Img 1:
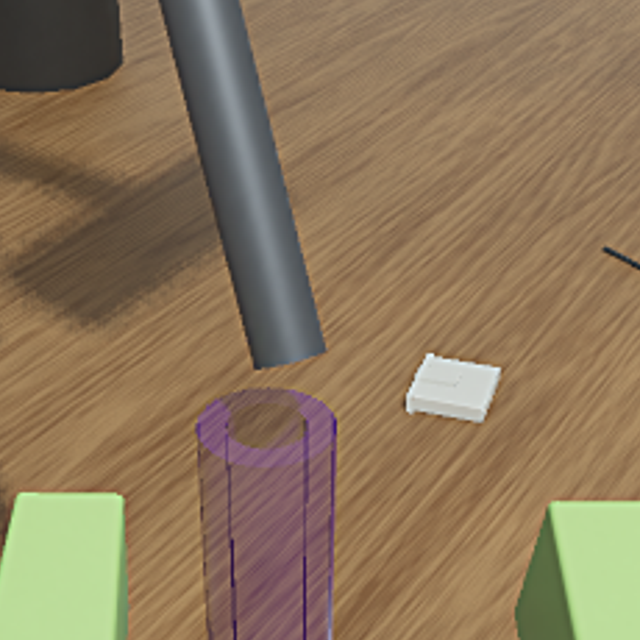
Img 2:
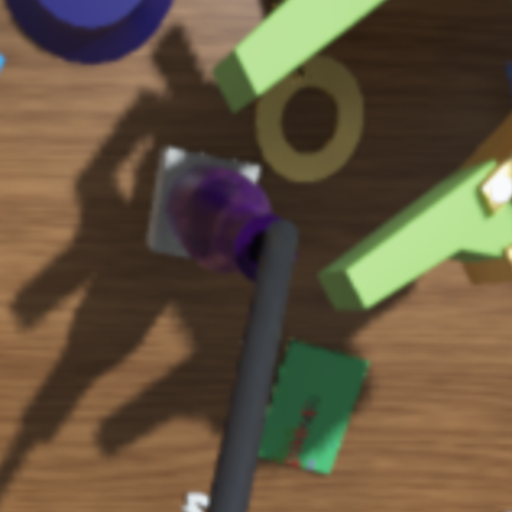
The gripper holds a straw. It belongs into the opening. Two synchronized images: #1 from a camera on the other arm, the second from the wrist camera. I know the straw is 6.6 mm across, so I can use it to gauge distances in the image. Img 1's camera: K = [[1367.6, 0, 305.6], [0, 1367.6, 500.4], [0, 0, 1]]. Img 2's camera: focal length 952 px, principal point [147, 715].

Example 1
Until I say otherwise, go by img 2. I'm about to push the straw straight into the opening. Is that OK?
Not yet. Swing the straw's back end 13.8 degrees right and 25.4 degrees up in the image, pivoting on its leading end. Shift the straw 1 mm left and 3 mm down in the image. Then push it straight in.
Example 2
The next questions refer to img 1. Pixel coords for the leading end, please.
[290, 359]
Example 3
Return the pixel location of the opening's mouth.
[266, 425]
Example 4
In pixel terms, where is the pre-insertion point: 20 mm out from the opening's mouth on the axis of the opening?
[264, 231]
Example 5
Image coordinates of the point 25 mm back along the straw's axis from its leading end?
[217, 73]
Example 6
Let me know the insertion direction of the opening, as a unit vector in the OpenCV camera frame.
[-0.01, 0.79, 0.61]
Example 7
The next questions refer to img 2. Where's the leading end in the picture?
[281, 235]
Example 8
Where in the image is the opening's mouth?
[265, 250]
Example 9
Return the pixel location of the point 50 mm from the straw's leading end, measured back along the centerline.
[249, 399]
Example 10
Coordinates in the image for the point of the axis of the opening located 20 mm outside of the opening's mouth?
[282, 261]
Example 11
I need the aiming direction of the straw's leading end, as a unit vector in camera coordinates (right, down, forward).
[0.19, -0.83, 0.53]
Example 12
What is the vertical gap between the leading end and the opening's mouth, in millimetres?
9 mm
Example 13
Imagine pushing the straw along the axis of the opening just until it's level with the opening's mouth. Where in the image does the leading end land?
[273, 231]
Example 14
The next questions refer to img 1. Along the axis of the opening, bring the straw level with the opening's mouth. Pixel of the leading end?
[290, 444]
